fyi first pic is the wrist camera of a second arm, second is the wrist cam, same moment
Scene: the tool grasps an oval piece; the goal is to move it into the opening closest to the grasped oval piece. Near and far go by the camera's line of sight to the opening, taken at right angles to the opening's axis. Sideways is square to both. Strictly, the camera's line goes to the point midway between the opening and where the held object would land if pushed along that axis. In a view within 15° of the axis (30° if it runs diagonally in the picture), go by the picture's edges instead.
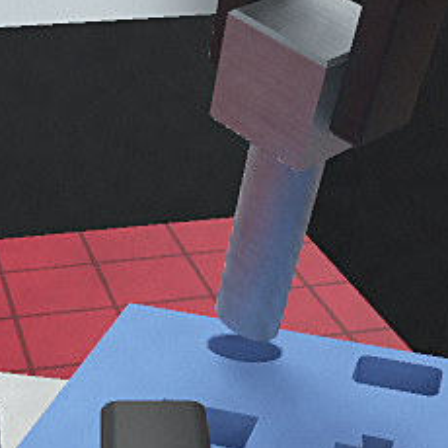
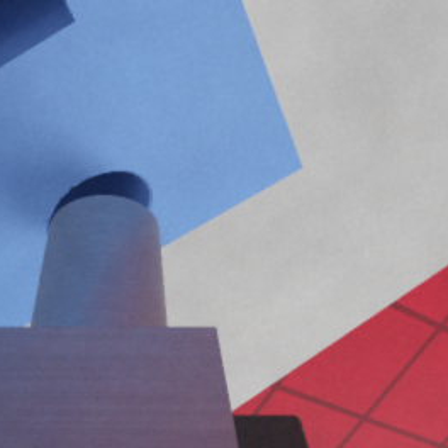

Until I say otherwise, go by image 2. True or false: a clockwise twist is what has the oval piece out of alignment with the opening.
True

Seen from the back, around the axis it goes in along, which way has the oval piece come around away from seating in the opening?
Clockwise

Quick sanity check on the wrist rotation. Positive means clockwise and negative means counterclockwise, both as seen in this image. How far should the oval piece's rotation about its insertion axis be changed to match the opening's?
-27.0°

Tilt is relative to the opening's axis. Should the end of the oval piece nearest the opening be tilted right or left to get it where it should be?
left

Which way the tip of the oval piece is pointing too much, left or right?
It points too much to the right.

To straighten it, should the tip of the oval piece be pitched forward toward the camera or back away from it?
The tip should be pitched forward toward the camera.

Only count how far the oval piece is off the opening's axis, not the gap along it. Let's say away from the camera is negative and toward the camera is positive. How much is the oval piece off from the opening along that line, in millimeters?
+1.5 mm
